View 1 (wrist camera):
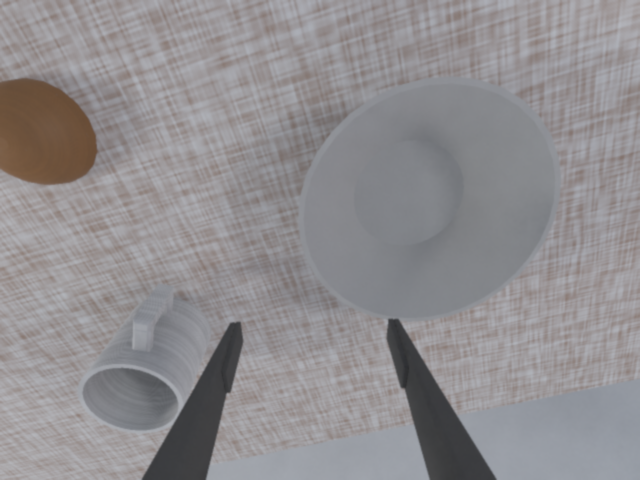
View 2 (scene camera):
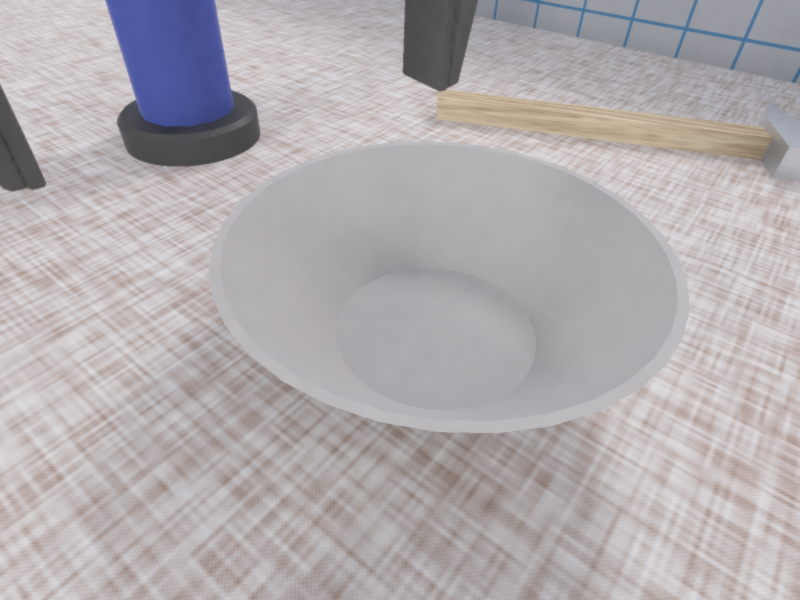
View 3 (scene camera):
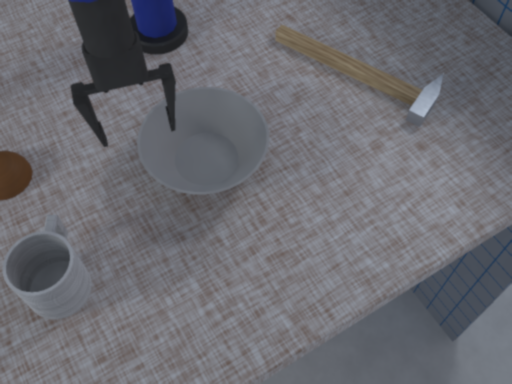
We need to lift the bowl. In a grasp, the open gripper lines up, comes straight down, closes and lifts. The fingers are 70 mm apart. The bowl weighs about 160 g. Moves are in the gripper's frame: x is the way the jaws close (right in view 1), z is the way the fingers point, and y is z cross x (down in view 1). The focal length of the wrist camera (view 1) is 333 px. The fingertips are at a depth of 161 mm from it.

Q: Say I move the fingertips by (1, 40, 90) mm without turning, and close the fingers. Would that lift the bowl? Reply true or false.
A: false

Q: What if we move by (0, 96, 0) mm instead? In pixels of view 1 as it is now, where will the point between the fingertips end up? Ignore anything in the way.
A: (317, 451)

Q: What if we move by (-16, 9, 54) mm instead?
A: (289, 283)

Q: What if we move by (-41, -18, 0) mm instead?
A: (224, 300)

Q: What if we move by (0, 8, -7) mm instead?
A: (315, 352)

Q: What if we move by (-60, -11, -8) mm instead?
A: (179, 325)

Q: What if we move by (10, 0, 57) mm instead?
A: (329, 268)

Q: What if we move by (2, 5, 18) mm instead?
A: (318, 314)

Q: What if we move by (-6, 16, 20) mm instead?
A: (305, 326)
